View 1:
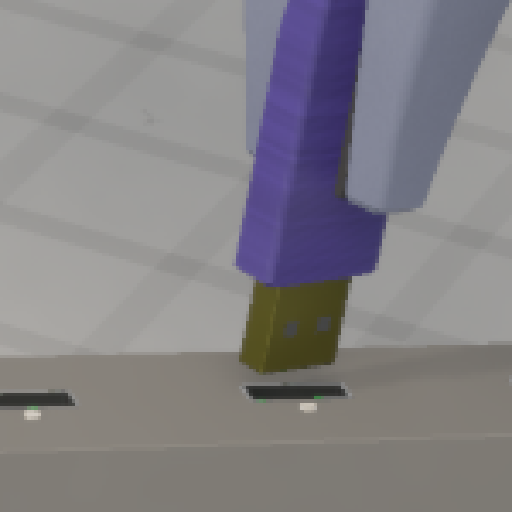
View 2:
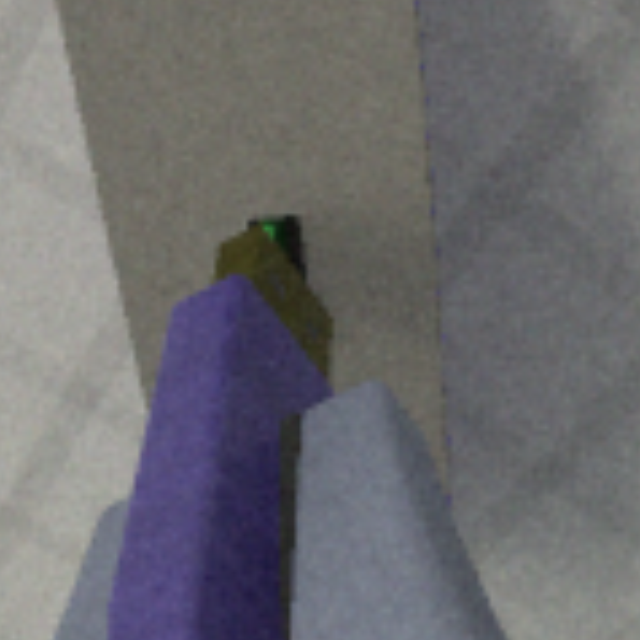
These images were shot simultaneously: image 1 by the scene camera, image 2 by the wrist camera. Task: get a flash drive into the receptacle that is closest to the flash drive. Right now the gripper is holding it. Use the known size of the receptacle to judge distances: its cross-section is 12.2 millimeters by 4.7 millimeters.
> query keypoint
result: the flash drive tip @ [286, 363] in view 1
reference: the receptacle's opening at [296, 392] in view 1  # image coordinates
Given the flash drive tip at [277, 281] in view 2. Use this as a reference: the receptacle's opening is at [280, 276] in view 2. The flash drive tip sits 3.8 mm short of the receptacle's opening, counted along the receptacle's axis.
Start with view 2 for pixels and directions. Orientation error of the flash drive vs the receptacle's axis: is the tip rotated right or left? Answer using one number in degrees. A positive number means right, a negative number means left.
0
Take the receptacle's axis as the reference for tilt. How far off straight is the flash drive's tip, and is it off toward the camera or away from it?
6°, toward the camera
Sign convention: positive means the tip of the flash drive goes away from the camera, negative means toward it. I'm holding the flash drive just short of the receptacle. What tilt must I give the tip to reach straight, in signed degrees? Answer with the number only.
6
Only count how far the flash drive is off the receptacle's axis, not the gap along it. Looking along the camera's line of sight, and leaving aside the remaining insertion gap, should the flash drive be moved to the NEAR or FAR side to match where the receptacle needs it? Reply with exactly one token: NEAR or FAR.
FAR
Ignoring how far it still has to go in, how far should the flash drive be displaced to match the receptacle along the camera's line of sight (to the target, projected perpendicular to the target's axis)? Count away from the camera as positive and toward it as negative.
+1.5 mm
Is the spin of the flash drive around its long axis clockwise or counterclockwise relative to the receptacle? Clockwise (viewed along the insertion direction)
Counterclockwise
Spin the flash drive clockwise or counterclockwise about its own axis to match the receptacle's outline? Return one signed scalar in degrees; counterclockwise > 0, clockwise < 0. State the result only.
-25
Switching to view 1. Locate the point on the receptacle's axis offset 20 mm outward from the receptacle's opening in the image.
[310, 236]
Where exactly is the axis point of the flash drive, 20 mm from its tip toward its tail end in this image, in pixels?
[317, 208]
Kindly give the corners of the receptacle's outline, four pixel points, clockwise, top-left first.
[242, 386], [339, 383], [350, 398], [253, 400]
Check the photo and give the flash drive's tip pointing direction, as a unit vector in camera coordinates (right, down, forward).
[-0.15, 0.89, 0.43]
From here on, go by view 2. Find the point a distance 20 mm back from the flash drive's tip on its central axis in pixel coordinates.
[260, 430]
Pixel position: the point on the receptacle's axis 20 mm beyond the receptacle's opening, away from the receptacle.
[268, 399]
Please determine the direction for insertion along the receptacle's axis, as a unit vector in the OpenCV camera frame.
[0.07, -0.67, 0.74]
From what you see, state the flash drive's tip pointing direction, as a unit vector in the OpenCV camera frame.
[0.08, -0.74, 0.67]
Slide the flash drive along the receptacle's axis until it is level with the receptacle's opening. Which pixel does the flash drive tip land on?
[279, 261]
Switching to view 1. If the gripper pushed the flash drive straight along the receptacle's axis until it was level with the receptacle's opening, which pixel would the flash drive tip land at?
[283, 392]
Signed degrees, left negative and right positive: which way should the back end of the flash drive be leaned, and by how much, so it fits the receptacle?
-6°
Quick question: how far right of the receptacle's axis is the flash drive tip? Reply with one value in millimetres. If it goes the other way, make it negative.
-1.5
